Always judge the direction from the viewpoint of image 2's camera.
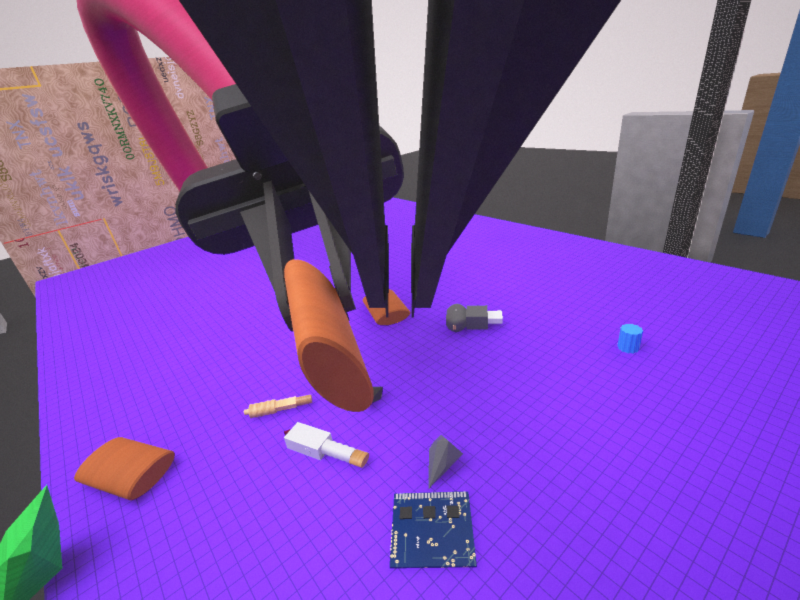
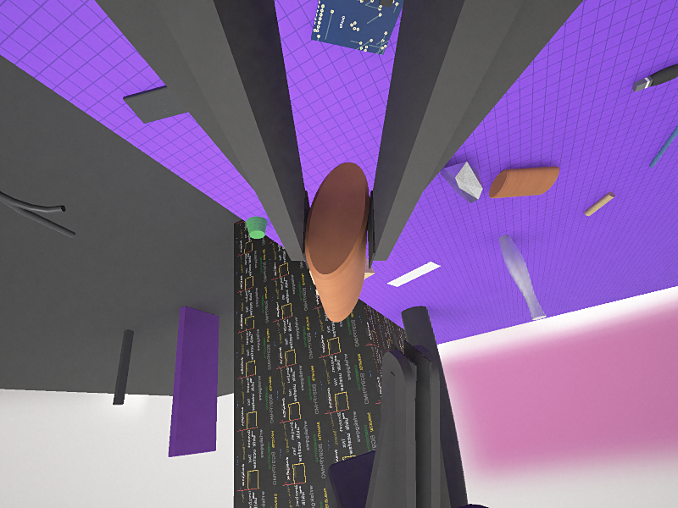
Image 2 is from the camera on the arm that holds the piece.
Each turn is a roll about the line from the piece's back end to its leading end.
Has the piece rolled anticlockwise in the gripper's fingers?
No

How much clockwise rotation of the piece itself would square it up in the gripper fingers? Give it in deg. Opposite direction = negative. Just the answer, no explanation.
-12
